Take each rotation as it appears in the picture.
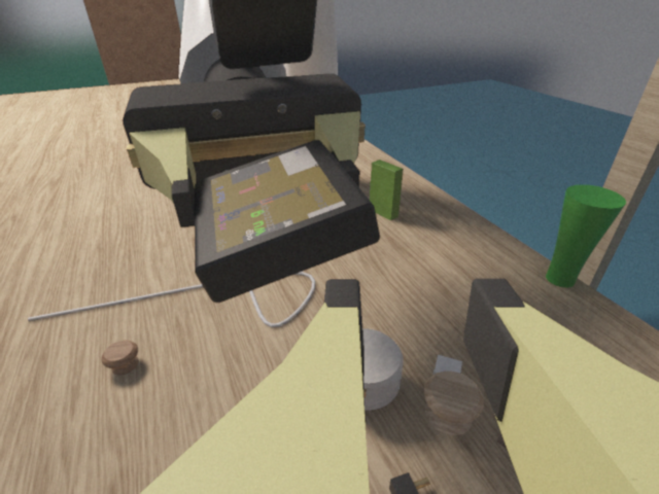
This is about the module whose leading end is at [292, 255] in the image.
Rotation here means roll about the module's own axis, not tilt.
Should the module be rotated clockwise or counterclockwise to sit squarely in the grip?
clockwise
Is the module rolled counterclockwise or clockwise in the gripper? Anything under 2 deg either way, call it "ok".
counterclockwise
